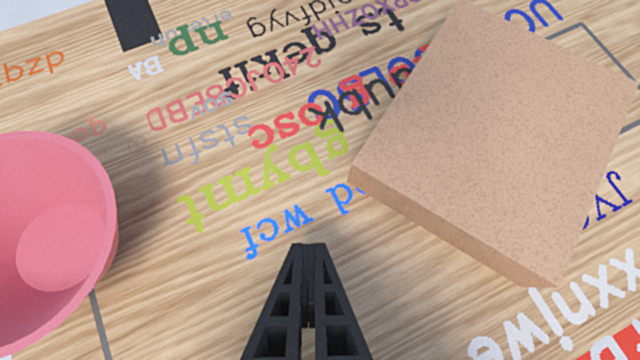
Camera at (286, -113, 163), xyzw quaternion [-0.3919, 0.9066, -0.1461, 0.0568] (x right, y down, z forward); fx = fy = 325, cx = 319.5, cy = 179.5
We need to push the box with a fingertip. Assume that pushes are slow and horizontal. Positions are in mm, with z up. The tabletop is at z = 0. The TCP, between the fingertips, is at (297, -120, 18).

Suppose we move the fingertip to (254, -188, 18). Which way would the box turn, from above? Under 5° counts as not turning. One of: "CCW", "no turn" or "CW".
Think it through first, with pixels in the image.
The push goes from (308, 254) to (484, 220).
In the image, it goes mostly right.
The center of mass is at (488, 133). Projected to the push's height, it's at (494, 128).
The push's line passes below the center of mass.
Pushing right, below the center of mass, turns it counterclockwise.
Answer: CCW
